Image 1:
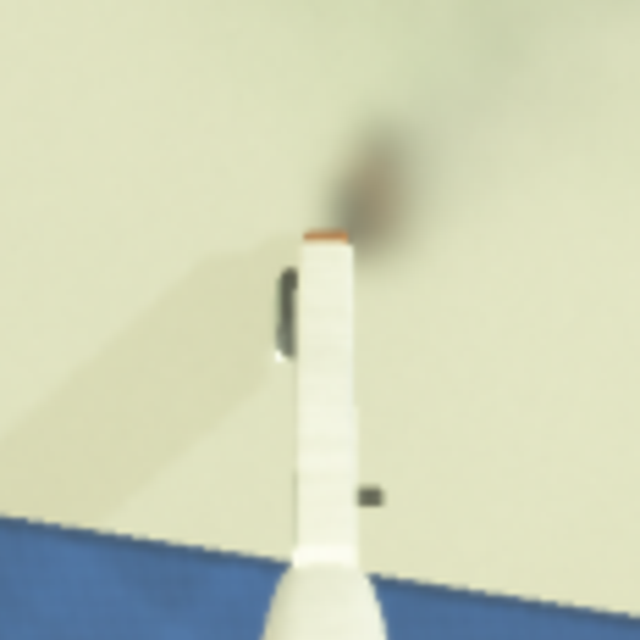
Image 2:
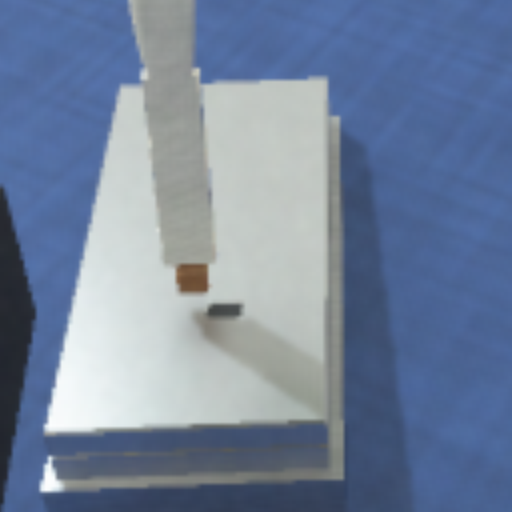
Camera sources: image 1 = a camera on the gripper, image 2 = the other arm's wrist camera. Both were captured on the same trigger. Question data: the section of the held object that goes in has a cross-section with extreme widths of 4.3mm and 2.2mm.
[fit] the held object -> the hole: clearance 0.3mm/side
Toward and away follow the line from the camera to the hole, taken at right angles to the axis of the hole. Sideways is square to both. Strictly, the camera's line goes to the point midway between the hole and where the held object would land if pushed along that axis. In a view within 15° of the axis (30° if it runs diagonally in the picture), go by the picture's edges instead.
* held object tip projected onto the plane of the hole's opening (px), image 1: (335, 246)
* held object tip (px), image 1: (324, 269)
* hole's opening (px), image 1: (303, 318)
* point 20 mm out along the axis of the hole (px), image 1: (216, 504)
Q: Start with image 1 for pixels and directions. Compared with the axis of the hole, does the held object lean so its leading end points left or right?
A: left
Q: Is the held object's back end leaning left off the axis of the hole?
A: no
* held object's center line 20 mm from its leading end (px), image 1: (324, 470)
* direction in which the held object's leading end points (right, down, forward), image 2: [0.03, 0.88, 0.48]
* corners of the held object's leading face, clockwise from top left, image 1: (302, 227), (346, 227), (346, 309), (302, 309)
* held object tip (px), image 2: (193, 290)
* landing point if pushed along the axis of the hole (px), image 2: (196, 304)
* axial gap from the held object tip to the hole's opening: 3 mm
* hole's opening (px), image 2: (224, 310)
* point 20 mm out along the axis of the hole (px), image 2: (207, 200)
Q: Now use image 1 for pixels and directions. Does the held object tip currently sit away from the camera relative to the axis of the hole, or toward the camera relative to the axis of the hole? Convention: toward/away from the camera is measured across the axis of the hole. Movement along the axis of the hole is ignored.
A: toward
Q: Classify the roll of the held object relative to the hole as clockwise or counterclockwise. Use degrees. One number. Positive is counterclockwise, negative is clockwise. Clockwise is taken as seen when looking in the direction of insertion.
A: 3
